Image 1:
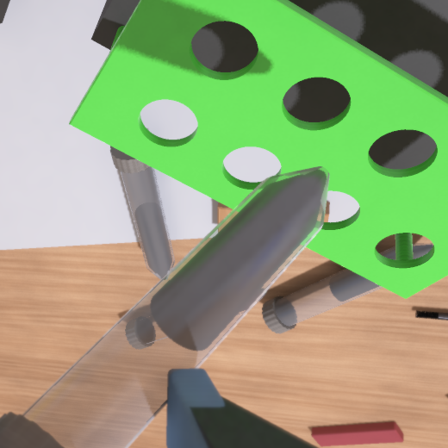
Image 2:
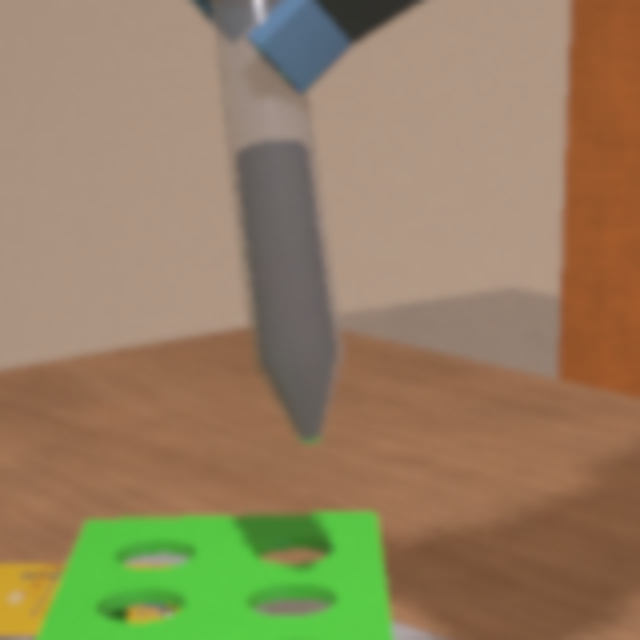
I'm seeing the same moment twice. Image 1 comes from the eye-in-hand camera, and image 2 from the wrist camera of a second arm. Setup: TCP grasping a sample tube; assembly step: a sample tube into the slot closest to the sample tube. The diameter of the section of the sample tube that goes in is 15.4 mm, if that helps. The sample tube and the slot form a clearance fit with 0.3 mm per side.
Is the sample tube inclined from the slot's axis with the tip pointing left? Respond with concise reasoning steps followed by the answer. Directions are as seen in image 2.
Tip at (311, 441)
50 mm back along its center line: (273, 165)
If it were straight, that would be at (309, 141)
The difference has a component of 36.2 px left
At about 5.91 px/mm, that's 36.2 / 5.91 = 6.1 mm
Its tail end leans asin(6.1 / 50) = 7° that way, so its tip points right
Answer: no
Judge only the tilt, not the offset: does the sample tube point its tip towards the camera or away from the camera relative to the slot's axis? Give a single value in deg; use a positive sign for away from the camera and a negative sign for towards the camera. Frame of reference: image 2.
-26
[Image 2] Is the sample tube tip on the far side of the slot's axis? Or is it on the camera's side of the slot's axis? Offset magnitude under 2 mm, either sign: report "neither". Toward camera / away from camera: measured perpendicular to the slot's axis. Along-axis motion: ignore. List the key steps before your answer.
Image 2: tip at (311, 441), slot at (292, 599)
Image 1: tip at (321, 174), slot at (315, 104)
Let g be the gap along the axis, d the offset away from image 2's camera, and s the offset to the right in image 2
s ≈ 4.2 mm
In image 2 it looks 26.3 mm out along the axis: 0.93 g + 0.36 d = 26.3
In image 1 it looks 2.1 mm across the axis (right is positive): -0.82 d + 0.58 s = 2.1
Solving: g = 28.1 mm, d = 0.4 mm
Answer: neither
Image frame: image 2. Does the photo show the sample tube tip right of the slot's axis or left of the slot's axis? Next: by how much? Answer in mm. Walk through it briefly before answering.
Tip at (311, 441), slot at (292, 599)
Gap along the axis ≈ 28.0 mm
Pushed straight in, it lands at (316, 597)
Its miss has a component of 24.0 px right
Scale that way ≈ 5.72 px/mm
Offset = 24.0 / 5.72 = 4.2 mm
Answer: 4.2 mm right
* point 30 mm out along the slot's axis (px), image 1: (309, 192)
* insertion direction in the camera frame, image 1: [0.23, -0.79, 0.57]
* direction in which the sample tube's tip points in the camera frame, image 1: [0.65, -0.58, 0.50]
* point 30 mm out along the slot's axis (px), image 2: (286, 431)
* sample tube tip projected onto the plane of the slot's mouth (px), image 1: (325, 92)
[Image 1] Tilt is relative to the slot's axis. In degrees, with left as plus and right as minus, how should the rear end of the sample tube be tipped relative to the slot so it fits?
-25°
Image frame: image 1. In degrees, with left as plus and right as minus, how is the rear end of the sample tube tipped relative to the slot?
+25°
